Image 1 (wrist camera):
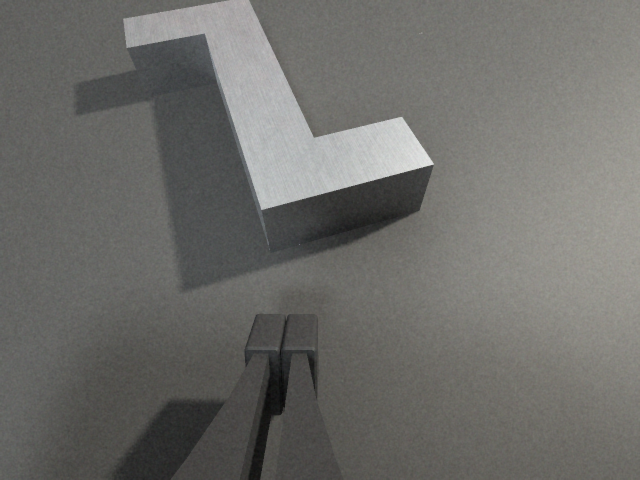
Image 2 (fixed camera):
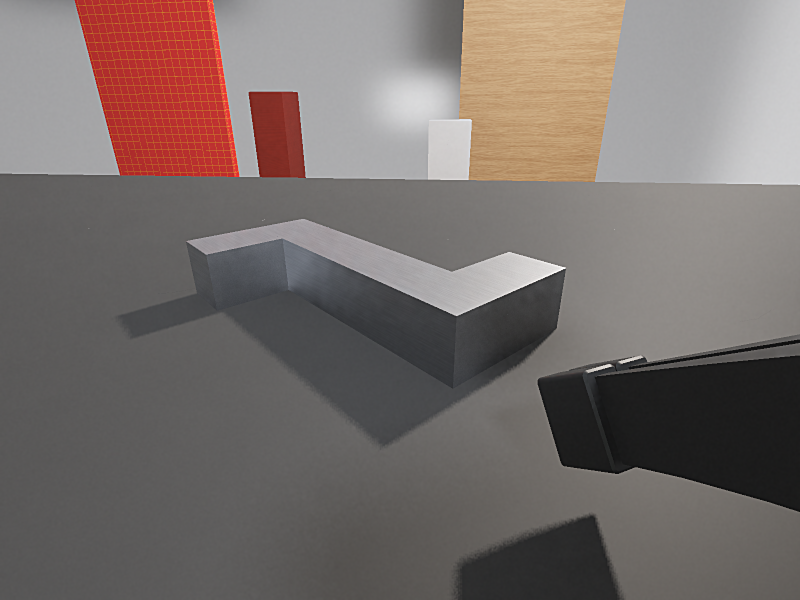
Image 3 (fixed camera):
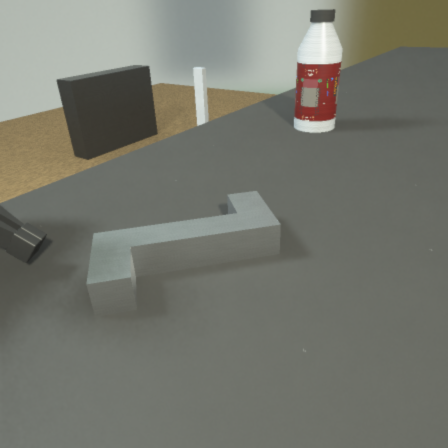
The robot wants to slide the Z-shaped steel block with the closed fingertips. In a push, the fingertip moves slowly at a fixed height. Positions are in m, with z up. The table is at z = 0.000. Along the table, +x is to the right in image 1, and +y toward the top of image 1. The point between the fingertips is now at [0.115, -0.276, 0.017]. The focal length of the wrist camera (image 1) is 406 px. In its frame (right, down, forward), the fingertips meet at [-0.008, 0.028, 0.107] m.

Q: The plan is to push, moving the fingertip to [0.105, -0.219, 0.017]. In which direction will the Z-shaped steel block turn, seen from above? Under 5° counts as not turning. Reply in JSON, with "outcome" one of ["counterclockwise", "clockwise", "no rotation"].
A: {"outcome": "no rotation"}

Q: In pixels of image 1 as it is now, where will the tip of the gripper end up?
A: [265, 181]
